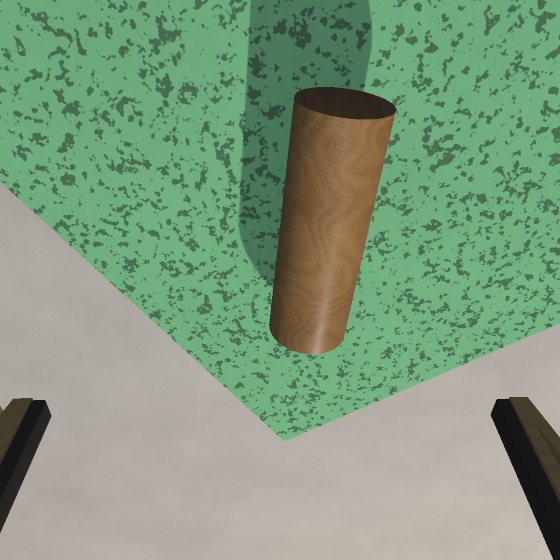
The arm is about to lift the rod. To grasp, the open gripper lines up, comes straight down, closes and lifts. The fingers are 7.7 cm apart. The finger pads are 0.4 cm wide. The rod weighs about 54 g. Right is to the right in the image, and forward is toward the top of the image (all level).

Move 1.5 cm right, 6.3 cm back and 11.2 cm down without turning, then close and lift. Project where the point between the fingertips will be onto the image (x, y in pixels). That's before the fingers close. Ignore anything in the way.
[308, 296]

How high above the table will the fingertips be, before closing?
1.7 cm

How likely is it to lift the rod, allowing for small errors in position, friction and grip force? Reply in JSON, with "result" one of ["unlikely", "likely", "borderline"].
{"result": "likely"}

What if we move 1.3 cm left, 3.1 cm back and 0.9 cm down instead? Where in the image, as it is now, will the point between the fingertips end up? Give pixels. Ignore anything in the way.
[214, 466]

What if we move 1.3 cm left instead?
[195, 406]

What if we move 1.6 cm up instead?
[272, 493]

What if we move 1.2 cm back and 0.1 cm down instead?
[273, 443]

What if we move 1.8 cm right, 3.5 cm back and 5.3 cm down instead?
[332, 341]

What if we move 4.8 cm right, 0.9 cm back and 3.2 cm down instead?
[474, 320]
